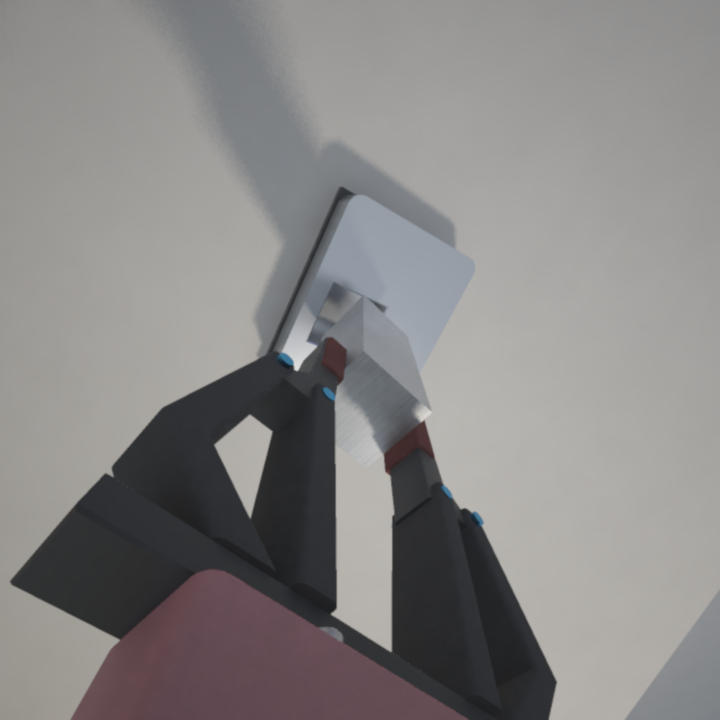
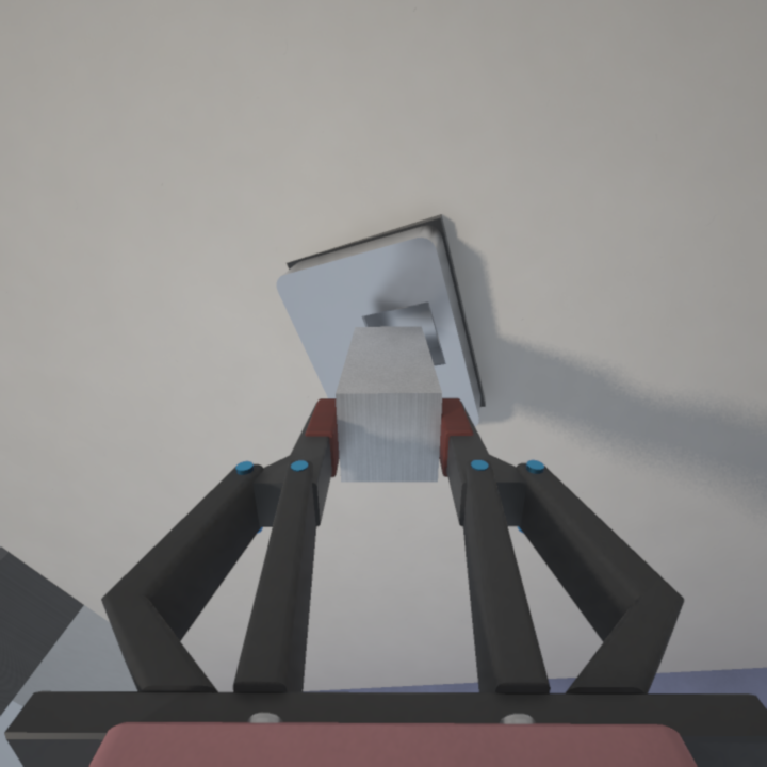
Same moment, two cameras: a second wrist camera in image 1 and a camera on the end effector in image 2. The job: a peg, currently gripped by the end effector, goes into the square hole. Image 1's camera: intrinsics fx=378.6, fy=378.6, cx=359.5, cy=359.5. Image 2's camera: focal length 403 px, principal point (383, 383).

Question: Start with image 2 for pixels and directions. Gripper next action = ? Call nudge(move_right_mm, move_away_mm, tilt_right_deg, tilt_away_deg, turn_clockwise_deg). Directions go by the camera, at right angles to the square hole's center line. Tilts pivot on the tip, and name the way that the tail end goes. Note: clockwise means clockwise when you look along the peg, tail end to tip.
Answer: nudge(4.4, -3.1, -8, 16, -16)
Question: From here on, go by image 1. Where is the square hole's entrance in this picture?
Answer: (348, 324)
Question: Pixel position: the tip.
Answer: (364, 336)
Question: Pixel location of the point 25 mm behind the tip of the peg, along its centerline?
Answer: (364, 352)
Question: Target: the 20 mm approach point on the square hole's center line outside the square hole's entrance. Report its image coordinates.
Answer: (357, 333)
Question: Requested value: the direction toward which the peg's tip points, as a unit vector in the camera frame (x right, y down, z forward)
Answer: [0.01, -0.38, 0.92]
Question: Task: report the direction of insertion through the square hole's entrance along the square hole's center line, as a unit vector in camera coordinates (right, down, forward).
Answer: [-0.30, -0.37, 0.88]
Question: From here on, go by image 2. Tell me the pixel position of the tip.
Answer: (388, 358)
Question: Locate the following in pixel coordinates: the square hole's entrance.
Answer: (404, 340)
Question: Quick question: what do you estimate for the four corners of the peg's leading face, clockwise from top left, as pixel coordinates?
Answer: (355, 326), (421, 326), (420, 387), (357, 388)
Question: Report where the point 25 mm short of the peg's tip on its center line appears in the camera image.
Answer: (388, 374)
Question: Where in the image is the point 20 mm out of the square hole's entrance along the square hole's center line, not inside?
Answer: (397, 357)
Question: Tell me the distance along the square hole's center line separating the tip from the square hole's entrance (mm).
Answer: 19
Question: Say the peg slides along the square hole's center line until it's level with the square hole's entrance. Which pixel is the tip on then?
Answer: (395, 341)
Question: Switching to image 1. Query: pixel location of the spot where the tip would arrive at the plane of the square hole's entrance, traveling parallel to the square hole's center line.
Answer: (355, 327)
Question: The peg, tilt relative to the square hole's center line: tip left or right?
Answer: Right
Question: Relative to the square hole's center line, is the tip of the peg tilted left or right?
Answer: Right
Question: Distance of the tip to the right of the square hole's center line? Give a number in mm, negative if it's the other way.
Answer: 5
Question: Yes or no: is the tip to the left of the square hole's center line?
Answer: No
